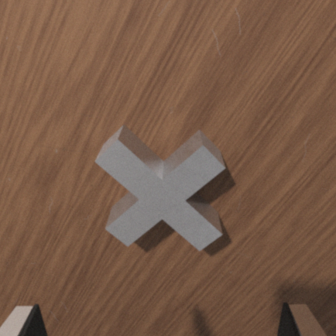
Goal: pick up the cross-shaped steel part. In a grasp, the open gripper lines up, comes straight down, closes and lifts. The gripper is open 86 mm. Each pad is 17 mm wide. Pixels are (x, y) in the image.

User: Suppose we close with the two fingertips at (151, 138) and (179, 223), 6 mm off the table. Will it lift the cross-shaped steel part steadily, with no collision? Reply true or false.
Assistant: false
